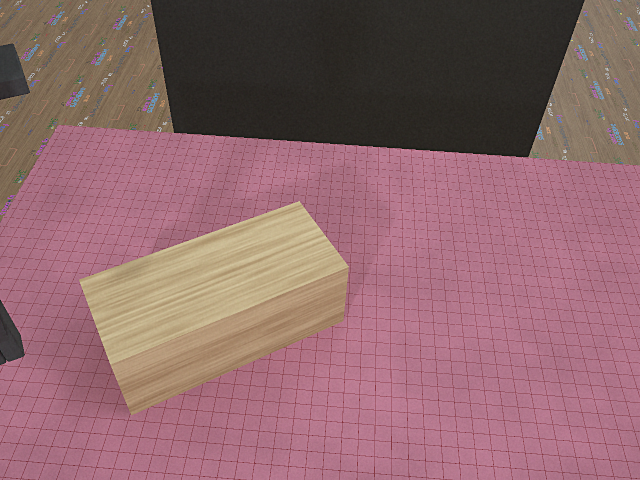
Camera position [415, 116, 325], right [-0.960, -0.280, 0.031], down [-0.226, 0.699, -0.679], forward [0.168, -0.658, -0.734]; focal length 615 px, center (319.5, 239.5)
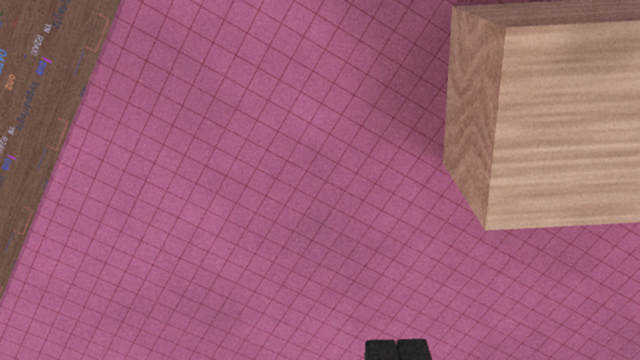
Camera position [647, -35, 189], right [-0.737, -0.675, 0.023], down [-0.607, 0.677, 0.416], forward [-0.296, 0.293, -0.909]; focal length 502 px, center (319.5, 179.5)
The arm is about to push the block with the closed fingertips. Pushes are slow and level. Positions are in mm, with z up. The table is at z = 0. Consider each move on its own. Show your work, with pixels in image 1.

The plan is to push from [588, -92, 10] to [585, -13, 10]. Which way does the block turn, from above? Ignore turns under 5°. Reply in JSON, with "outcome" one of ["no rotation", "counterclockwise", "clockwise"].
Center of mass: [220, 301]
Path: [136, 284] to [74, 391]
Looking along the push, its line passes 62 mm right of the center of mass.
Pushing on the right turns it counterclockwise.
Answer: {"outcome": "counterclockwise"}

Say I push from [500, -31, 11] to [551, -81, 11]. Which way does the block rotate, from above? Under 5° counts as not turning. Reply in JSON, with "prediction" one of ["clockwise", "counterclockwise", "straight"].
Center of mass: [220, 301]
Path: [228, 403] to [183, 310]
Looking along the push, its line passes 20 mm left of the center of mass.
Pushing on the left turns it clockwise.
Answer: {"prediction": "clockwise"}

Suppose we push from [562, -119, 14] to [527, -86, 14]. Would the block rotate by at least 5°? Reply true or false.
Center of mass: [220, 301]
Path: [191, 259] to [220, 310]
The line of the push goes through the center of mass.
That leaves almost no lever to turn it.
Answer: false

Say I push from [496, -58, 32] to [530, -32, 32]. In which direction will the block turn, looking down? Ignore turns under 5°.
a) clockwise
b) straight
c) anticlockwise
Center of mass: [220, 301]
Path: [251, 345] to [173, 367]
Looking along the push, its line passes 39 mm left of the center of mass.
The fingertip meets that side 81° from head-on, so it slides along it, and the force ends up near the center of mass.
Answer: b

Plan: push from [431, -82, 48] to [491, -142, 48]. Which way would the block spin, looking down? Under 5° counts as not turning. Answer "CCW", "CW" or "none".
Center of mass: [220, 301]
Path: [376, 322] to [303, 223]
Looking along the push, its line passes 65 mm right of the center of mass.
Pushing on the right turns it counterclockwise.
Answer: CCW
